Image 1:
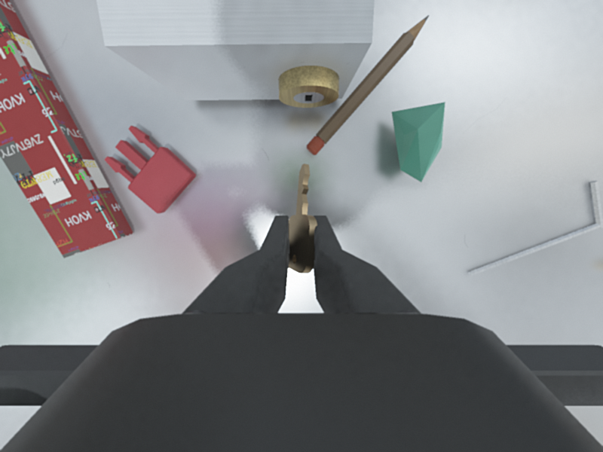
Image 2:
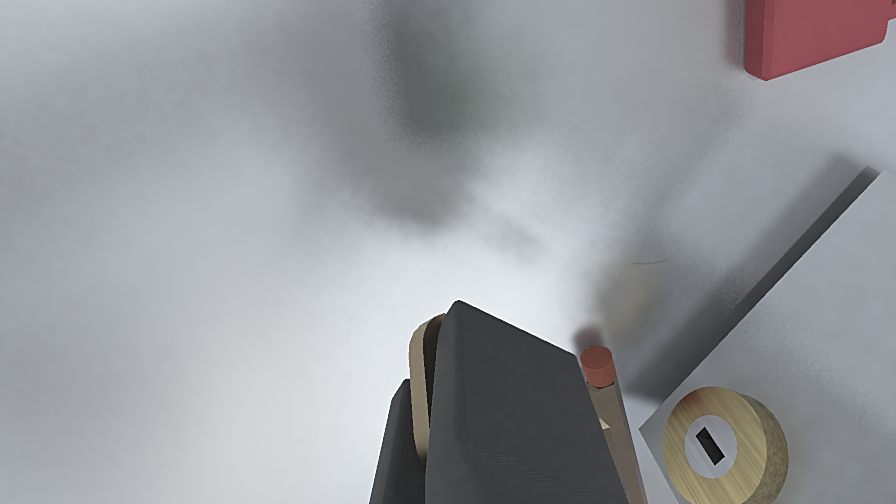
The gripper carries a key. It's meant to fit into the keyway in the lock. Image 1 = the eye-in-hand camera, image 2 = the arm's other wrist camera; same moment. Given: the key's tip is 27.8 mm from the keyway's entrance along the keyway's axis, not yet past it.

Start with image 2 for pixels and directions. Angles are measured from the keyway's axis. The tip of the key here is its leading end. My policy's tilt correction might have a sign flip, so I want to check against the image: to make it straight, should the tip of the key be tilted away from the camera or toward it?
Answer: The tip should be tilted toward the camera.
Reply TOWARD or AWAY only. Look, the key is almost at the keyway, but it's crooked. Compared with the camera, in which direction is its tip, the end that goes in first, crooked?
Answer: AWAY
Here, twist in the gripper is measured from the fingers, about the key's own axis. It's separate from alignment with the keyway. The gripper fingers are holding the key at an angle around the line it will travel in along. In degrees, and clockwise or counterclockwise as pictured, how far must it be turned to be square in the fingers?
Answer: 25 degrees, counterclockwise
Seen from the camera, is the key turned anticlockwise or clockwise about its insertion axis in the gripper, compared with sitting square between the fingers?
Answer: Clockwise
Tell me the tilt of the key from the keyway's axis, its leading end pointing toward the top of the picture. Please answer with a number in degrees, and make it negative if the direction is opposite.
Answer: 5
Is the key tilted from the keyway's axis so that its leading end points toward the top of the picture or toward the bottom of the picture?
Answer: Up
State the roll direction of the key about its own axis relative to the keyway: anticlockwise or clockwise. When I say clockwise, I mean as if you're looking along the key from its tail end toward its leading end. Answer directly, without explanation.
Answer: Clockwise
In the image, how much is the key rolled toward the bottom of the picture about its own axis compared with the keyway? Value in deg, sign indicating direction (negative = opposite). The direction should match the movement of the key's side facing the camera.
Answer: 24
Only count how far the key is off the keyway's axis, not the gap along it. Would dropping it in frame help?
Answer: Yes
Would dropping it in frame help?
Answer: Yes
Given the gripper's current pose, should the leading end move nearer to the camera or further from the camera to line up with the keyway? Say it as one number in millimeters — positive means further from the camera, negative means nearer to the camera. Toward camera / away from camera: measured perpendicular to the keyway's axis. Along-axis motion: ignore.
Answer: 1
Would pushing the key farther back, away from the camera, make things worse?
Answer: No
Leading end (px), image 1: [305, 164]
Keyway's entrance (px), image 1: [308, 98]
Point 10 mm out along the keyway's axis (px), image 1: [308, 123]
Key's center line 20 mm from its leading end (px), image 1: [302, 208]
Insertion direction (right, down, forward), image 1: [-0.01, -0.98, -0.21]
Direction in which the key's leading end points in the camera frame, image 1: [0.08, -1.00, 0.04]
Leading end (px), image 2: [616, 414]
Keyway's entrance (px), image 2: [709, 445]
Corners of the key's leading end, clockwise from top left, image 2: [609, 410], [620, 407], [623, 418], [612, 421]
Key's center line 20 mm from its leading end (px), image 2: [549, 406]
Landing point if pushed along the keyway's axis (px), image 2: [715, 443]
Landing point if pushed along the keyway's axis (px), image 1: [305, 97]
